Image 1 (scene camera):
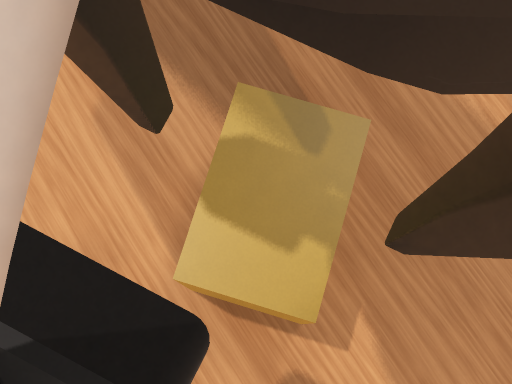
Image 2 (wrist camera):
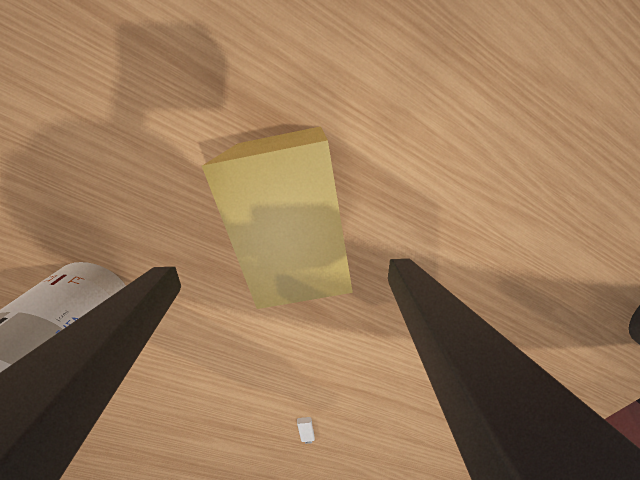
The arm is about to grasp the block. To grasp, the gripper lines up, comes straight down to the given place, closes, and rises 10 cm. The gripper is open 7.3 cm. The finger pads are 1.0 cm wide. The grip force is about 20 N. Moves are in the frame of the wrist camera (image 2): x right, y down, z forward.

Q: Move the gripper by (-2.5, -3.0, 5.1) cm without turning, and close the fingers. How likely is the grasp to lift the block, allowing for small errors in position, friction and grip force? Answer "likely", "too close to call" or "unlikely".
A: unlikely

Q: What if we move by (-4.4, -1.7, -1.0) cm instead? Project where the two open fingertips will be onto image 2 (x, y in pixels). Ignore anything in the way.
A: (18, 227) and (258, 220)

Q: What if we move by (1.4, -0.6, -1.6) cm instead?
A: (198, 262) and (451, 254)
